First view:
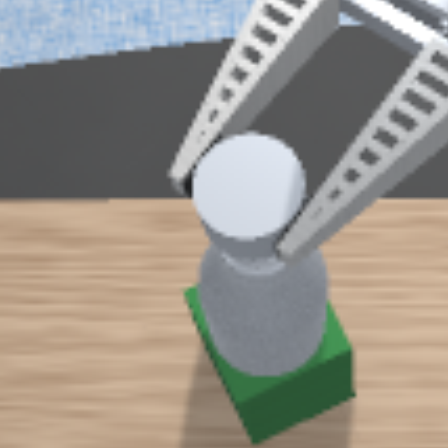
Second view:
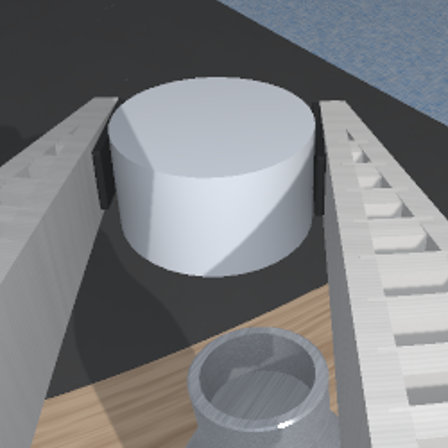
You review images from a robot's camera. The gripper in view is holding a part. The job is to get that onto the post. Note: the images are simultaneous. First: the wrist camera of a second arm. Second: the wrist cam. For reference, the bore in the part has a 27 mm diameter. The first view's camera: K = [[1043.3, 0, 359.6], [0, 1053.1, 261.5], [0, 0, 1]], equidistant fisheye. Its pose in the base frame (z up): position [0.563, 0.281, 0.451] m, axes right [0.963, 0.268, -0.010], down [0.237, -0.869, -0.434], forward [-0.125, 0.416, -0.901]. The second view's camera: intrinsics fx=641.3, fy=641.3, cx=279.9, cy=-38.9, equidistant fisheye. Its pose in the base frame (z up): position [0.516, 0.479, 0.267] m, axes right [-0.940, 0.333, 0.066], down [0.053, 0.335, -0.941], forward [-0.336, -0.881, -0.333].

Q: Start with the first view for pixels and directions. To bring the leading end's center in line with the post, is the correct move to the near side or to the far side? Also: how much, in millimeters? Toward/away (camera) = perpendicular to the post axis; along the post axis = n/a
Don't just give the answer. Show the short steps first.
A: The first view: leading end at (254, 210), post at (258, 236)
The second view: leading end at (216, 214), post at (257, 374)
Let g be the gap along the axis, d the offset away from the first view's camera, and s the offset to the right in the first view
s ≈ -0.3 mm
In the first view it looks 7.3 mm out along the axis: 0.34 g + 0.94 d = 7.3
In the second view it looks 25.9 mm out along the axis: 0.62 g - 0.65 d - 0.45 s = 25.9
Solving: g = 36.0 mm, d = -5.3 mm
So: Far side, 5.3 mm
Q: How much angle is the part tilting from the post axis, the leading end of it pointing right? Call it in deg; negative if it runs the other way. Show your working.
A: Leading end at (254, 210)
10 mm back along its center line: (250, 196)
If it were straight, that would be at (253, 196)
The difference has a component of 2.1 px left
At about 3.72 px/mm, that's 2.1 / 3.72 = 0.6 mm
Its back end leans asin(0.6 / 10) = 3° that way, so its leading end points right
So: 3
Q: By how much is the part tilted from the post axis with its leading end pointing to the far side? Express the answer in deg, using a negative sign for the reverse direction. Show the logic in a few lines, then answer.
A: If it were straight, the part would be seen about 21° from end-on
It's seen about 23° from end-on
Its back end leans 23 - 21 = 2° to the far side, so its leading end points to the near side
So: -2
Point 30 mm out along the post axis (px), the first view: (254, 201)
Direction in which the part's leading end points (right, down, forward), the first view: [0.00, 0.34, 0.94]
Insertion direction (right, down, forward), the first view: [-0.06, 0.31, 0.95]
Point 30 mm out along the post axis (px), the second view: (240, 260)
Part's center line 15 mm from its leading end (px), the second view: (211, 133)
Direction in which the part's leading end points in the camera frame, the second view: [0.00, 0.97, 0.25]
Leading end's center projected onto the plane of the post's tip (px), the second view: (240, 358)
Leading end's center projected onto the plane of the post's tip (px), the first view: (259, 252)
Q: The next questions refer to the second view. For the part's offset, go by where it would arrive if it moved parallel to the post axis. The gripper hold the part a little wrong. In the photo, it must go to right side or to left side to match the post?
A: Right side
